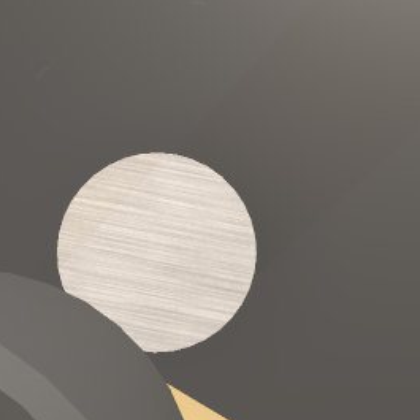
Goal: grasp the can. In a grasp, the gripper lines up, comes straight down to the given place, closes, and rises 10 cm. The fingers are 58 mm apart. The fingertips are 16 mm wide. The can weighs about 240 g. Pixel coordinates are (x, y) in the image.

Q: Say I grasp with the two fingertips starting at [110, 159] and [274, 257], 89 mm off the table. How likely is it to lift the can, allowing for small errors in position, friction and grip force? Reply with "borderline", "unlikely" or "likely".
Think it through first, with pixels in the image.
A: Way in: clear.
The fingers overlap it by 45 mm from their tips.
Width at the pads: 50 mm
Once gripped, the pads press on it about 15° from head-on.
Weight: about 240 g
Center of mass: [172, 249], 15 mm horizontally from the middle of where it's gripped
The pads can hold that.
Answer: likely
